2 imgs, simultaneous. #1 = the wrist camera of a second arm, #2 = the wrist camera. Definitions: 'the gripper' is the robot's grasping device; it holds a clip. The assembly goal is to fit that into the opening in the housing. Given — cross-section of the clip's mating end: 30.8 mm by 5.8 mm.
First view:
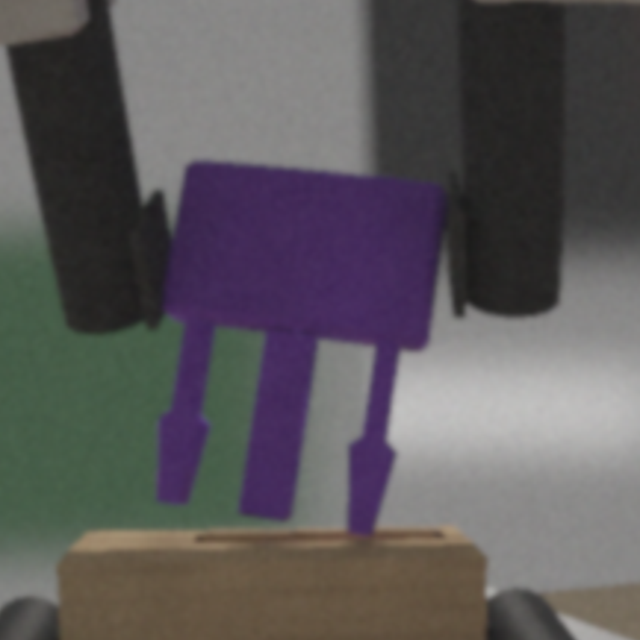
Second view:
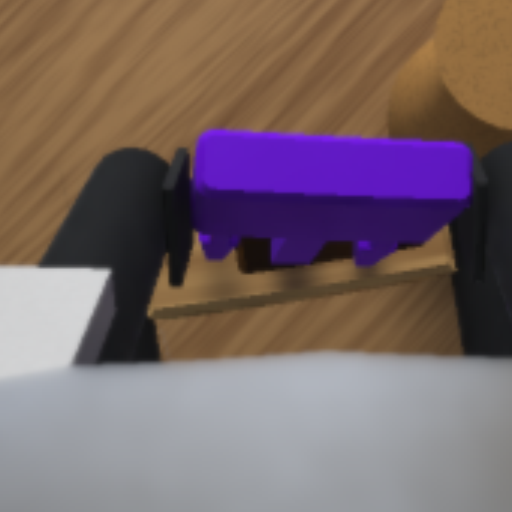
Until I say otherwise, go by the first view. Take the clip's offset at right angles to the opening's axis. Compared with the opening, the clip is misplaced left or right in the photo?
Left

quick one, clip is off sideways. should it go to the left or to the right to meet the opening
to the right

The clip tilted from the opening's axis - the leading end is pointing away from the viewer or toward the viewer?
toward

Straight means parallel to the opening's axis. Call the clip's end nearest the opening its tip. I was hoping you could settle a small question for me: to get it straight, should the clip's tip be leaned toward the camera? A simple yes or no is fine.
No

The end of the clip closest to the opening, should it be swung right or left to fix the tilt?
It should be swung right.

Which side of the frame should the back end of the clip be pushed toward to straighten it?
Left

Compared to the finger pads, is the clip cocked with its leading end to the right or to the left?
left

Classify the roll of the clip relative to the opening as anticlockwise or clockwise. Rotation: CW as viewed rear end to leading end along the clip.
clockwise
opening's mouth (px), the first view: [319, 536]
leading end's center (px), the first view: [264, 518]
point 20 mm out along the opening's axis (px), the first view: [317, 380]
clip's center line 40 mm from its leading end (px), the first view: [311, 216]
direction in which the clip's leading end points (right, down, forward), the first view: [-0.15, 0.99, 0.01]
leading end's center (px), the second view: [289, 247]
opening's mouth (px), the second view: [331, 239]
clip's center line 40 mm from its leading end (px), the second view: [331, 180]
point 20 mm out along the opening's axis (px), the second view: [334, 228]
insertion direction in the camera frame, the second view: [0.01, 0.29, 0.96]
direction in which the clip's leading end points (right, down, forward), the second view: [-0.14, 0.42, 0.90]
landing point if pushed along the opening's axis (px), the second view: [290, 248]
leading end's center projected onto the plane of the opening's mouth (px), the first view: [265, 537]
